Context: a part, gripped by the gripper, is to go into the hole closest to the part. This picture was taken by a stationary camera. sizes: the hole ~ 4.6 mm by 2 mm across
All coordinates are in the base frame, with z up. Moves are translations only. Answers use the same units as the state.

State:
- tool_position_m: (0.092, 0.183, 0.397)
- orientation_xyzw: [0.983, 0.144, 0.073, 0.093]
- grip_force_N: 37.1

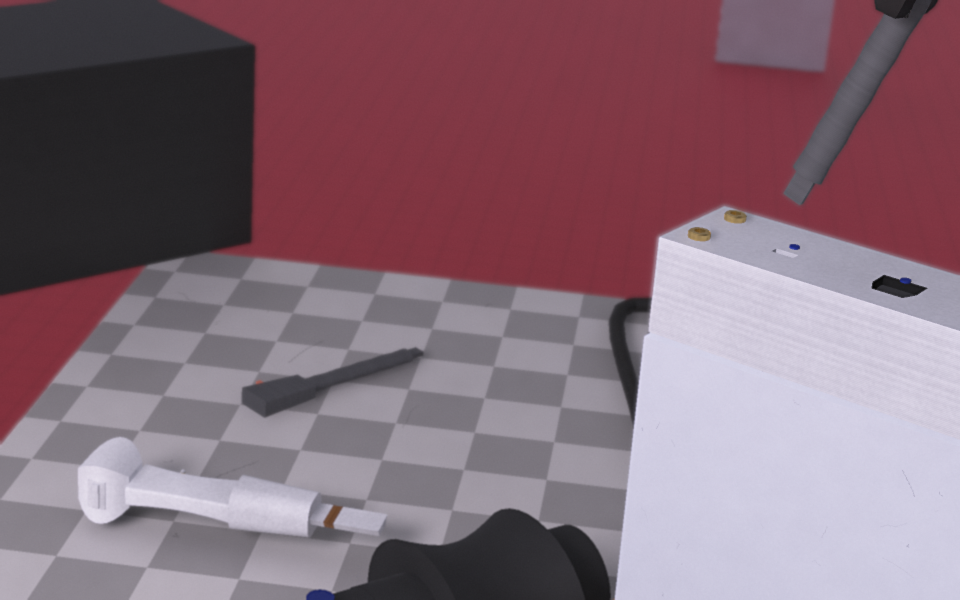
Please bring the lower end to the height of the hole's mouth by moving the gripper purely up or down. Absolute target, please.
(0.092, 0.183, 0.387)
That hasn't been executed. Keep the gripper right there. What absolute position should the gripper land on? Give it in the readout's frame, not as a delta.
(0.092, 0.183, 0.397)
